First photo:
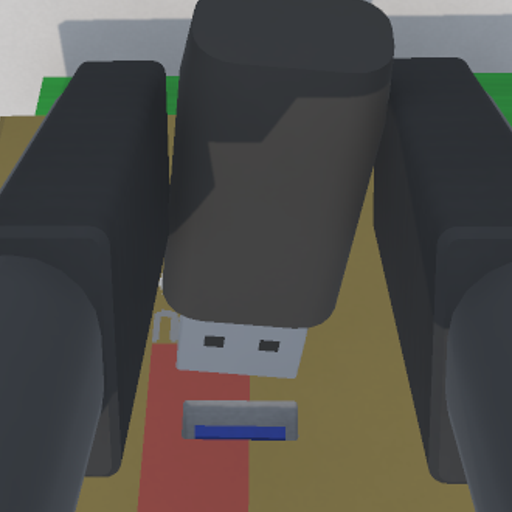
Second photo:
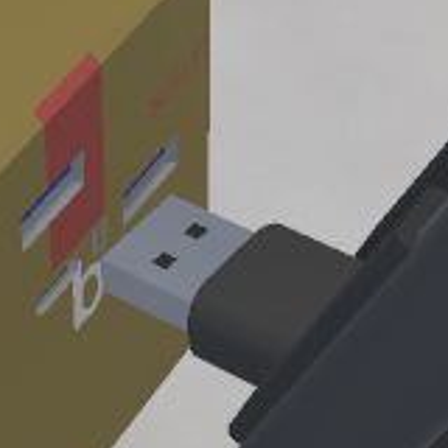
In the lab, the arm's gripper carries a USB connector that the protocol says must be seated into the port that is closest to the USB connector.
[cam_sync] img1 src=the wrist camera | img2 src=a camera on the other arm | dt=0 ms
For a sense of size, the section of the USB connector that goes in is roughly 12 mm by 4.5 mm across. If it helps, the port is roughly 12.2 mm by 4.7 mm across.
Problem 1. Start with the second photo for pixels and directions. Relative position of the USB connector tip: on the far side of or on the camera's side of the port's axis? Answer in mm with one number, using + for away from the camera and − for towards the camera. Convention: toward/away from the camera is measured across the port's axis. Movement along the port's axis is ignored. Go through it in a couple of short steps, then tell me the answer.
The second photo: tip at (135, 241), port at (53, 200)
The first photo: tip at (236, 355), port at (239, 420)
Let g be the gap along the axis, d the offset away from the second photo's camera, and s the offset downward in the second photo
s ≈ 0.8 mm
In the second photo it looks 9.2 mm out along the axis: 0.91 g + 0.41 d = 9.2
In the first photo it looks -0.1 mm across the axis (right is positive): -0.64 d + 0.77 s = -0.1
Solving: g = 9.6 mm, d = 1.1 mm
Answer: 1.1

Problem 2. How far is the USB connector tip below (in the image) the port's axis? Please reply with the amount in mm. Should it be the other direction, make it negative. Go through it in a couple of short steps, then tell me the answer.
Tip at (135, 241), port at (53, 200)
Gap along the axis ≈ 9.6 mm
Pushed straight in, it lands at (54, 209)
Its miss has a component of 7.9 px down in the image
Scale that way ≈ 9.73 px/mm
Offset = 7.9 / 9.73 = 0.8 mm
Answer: 0.8

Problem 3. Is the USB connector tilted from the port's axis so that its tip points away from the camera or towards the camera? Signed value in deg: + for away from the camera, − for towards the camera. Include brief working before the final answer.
Tip at (135, 241)
20 mm back along its center line: (301, 319)
If it were straight, that would be at (313, 309)
The difference has a component of 6.9 px towards the camera
At about 3.11 px/mm, that's 6.9 / 3.11 = 2.2 mm
Its back end leans asin(2.2 / 20) = 6° that way, so its tip points away from the camera
Answer: 6

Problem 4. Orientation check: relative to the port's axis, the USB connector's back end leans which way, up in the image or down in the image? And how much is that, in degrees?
4° down
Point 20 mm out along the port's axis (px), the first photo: (234, 303)
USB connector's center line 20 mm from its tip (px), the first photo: (257, 232)
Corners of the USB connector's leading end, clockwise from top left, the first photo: (178, 332), (295, 341), (296, 380), (175, 370)
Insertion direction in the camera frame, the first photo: [0.06, 0.74, 0.67]
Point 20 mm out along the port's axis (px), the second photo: (225, 267)
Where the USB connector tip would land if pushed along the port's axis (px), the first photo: (238, 408)

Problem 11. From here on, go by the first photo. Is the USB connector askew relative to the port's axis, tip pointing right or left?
Left

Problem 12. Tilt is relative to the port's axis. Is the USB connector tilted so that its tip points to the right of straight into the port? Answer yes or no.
no
